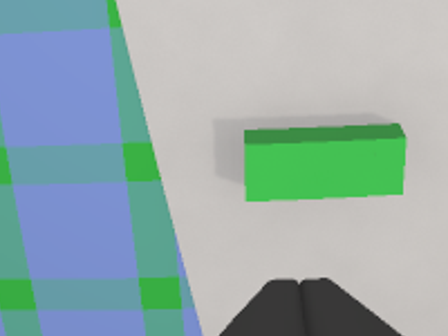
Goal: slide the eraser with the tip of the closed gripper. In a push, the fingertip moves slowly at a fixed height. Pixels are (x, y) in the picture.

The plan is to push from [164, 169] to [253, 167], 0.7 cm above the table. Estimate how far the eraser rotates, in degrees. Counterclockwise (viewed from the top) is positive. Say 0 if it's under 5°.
0
